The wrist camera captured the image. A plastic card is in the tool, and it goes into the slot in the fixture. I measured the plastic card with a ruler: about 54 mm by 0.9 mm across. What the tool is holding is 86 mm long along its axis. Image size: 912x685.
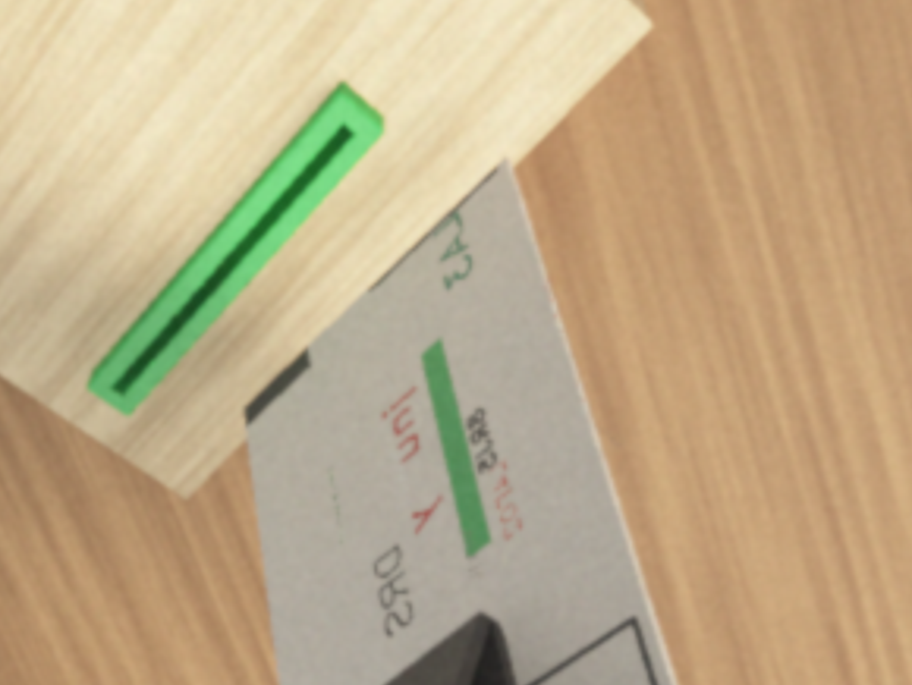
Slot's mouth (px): (224, 269)
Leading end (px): (365, 292)
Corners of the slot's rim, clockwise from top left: (341, 125), (354, 135), (123, 395), (111, 387)
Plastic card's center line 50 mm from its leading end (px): (428, 589)
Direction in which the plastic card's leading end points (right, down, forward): [-0.17, -0.82, 0.54]
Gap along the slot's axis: 1.06 cm
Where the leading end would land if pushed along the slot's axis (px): (368, 256)
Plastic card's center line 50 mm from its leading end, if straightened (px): (346, 513)
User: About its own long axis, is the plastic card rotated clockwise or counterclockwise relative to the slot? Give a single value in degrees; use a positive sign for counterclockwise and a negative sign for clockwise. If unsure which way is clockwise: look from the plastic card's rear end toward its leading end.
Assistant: 0
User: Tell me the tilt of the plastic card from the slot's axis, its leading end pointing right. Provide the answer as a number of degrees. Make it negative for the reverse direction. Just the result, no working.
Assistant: -13
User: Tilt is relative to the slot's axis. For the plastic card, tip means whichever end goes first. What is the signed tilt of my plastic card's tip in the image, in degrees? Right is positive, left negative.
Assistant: -13°
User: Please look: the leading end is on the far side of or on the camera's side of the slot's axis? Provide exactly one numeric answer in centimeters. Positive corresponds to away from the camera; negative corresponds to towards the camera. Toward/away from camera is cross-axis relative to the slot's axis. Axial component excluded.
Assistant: -0.67
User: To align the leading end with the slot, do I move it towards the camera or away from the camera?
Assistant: Away
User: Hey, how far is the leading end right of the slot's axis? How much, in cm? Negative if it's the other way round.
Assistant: 1.97
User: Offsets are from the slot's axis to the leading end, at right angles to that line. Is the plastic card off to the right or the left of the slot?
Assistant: It's off to the right.
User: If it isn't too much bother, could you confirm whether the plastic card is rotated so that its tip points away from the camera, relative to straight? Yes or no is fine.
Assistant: No
